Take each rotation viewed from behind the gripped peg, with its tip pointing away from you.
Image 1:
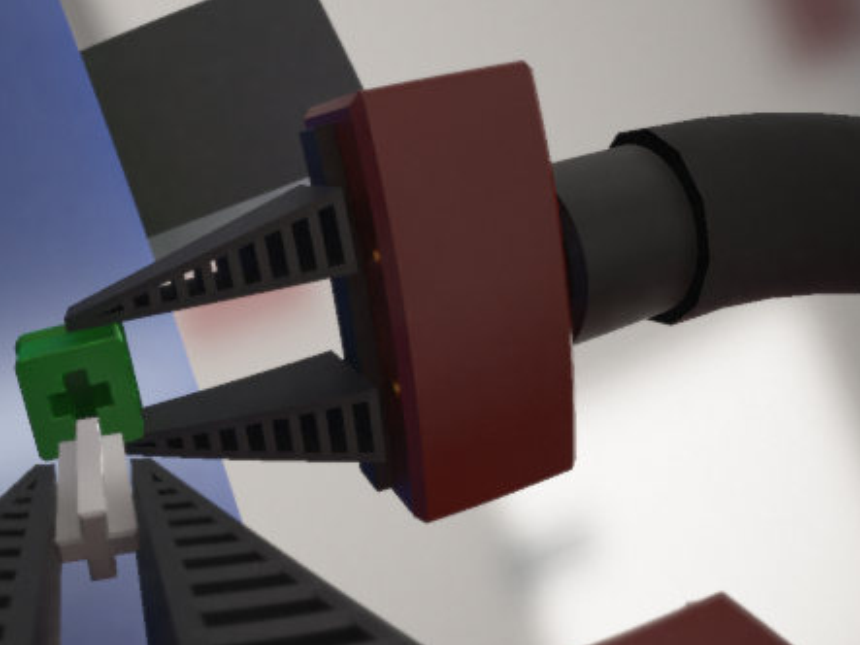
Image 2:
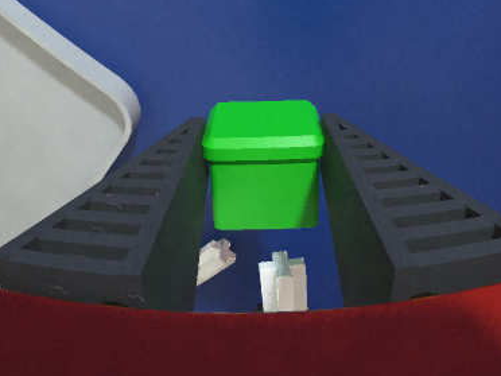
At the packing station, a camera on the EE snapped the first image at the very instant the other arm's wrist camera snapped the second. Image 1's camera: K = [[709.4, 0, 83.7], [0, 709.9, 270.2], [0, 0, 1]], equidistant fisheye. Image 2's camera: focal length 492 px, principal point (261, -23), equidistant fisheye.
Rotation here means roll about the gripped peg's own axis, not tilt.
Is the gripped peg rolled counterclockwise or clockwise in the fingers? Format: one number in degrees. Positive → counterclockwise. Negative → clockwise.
+5.9

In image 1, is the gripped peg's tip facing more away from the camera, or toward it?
Away
